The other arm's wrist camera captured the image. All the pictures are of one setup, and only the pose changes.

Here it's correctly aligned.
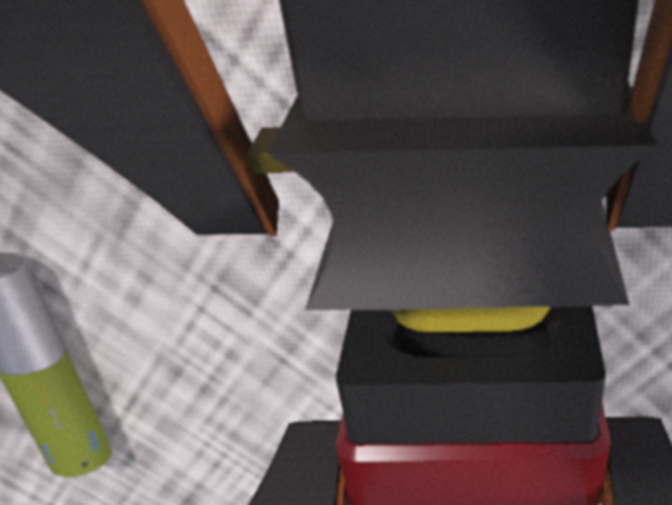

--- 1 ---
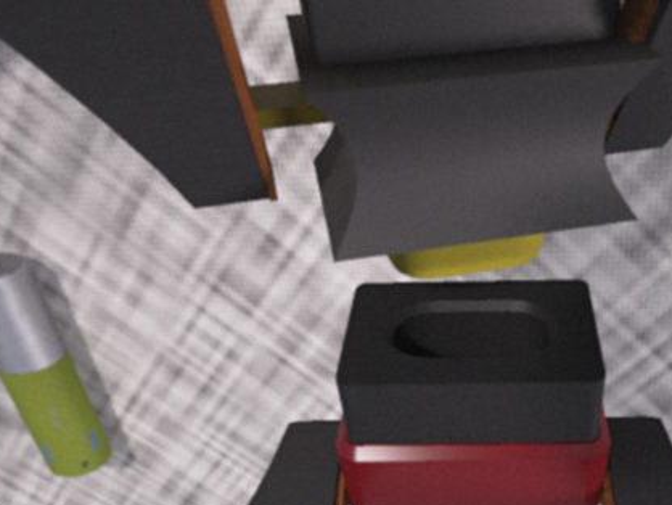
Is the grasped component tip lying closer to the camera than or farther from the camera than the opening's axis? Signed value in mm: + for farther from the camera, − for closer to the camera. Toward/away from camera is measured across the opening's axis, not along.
6
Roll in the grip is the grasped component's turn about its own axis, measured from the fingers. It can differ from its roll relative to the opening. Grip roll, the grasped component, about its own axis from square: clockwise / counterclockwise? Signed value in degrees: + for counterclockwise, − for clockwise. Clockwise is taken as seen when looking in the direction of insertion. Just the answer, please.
0.0
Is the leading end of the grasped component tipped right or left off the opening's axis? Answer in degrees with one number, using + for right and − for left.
-0.3

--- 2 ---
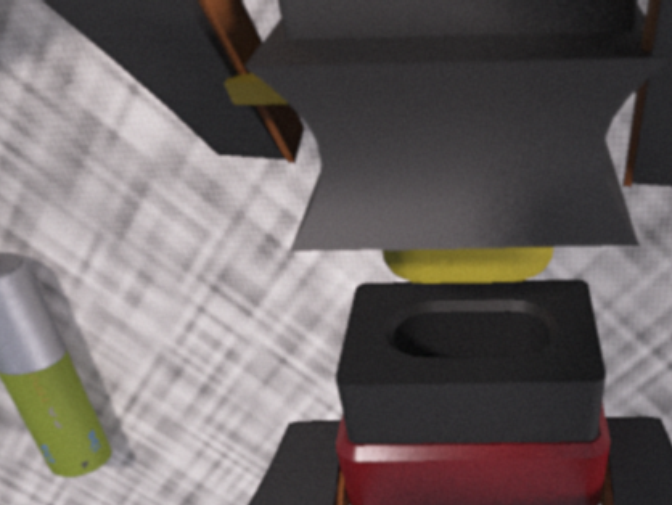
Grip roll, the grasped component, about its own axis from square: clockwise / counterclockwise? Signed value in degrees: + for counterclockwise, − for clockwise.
11.5
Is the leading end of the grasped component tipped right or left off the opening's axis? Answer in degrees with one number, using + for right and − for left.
0.0
